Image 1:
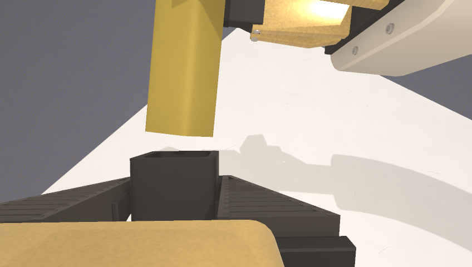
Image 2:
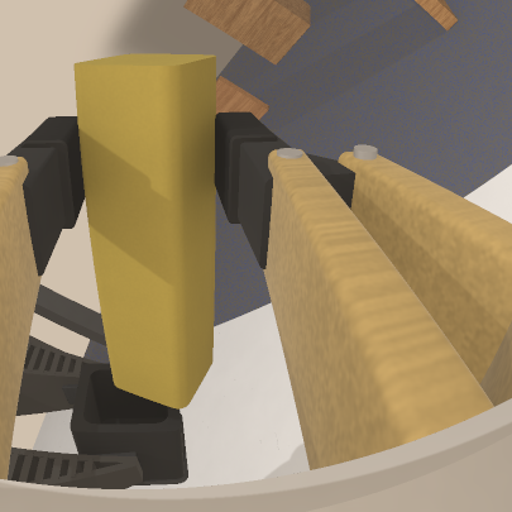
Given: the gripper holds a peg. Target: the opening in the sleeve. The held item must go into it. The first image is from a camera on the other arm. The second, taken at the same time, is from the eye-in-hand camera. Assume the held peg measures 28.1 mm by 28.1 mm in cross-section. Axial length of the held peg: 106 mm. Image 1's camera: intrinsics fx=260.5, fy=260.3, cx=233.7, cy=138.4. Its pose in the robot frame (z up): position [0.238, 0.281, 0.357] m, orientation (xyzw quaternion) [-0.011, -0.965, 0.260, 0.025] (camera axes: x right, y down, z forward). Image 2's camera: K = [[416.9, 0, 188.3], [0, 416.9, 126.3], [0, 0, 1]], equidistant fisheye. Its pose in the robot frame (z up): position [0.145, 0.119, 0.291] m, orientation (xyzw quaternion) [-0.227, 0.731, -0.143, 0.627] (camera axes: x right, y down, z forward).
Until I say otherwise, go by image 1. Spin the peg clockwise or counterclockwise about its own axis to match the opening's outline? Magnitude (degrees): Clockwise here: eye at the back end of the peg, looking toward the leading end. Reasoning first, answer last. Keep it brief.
Across its leading end, its midline runs from [160, 131] to [201, 136]
Matched to the opening, that would run from [154, 131] to [205, 136]
So it's rolled about 28° clockwise
Final answer: 28° counterclockwise

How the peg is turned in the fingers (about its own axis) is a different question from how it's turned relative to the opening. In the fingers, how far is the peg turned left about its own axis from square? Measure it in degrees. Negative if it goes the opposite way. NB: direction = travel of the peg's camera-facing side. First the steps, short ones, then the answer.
Across its leading end, its midline runs from [160, 131] to [201, 136]
Square in the fingers, that would run from [154, 131] to [205, 136]
So it's rolled about 28° left
Final answer: +28

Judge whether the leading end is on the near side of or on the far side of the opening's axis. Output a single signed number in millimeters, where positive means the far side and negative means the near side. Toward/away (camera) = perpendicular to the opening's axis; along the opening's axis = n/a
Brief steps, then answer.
Image 1: leading end at [180, 134], opening at [180, 154]
Image 2: leading end at [164, 371], opening at [126, 395]
Let g be the gap along the axis, d the offset away from image 1's camera, and s the offset to the right in image 1
s ≈ 0.2 mm
In image 1 it looks 10.9 mm out along the axis: 1.0 g + 0.1 d = 10.9
In image 2 it looks 14.4 mm across the axis (right is positive): 1.0 d + 0.03 s = 14.4
Solving: g = 9.5 mm, d = 14.4 mm
Final answer: +14.4

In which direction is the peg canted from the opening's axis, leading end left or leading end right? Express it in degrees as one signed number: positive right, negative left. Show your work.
Leading end at [180, 134]
50 mm back along its center line: [188, 42]
If it were straight, that would be at [178, 41]
The difference has a component of 9.4 px right
At about 1.89 px/mm, that's 9.4 / 1.89 = 5.0 mm
Its back end leans asin(5.0 / 50) = 6° that way, so its leading end points left
Final answer: -6

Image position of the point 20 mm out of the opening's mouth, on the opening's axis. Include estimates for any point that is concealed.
[179, 113]

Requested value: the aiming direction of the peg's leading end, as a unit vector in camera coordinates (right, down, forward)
[-0.09, 0.99, 0.04]

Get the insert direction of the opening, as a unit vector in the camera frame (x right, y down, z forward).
[0.01, 1.00, 0.04]

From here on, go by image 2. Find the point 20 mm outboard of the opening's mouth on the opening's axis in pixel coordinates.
[120, 355]

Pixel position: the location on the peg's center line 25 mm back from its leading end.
[160, 320]

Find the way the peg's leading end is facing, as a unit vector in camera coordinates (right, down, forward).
[0.02, 0.97, 0.25]

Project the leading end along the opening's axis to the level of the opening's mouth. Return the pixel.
[165, 389]

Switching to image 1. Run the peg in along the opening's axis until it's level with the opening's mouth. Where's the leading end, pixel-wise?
[180, 151]

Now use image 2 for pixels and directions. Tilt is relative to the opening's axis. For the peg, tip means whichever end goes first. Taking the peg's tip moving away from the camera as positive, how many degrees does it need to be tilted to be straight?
-6°

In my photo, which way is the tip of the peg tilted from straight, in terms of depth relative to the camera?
Away from the camera
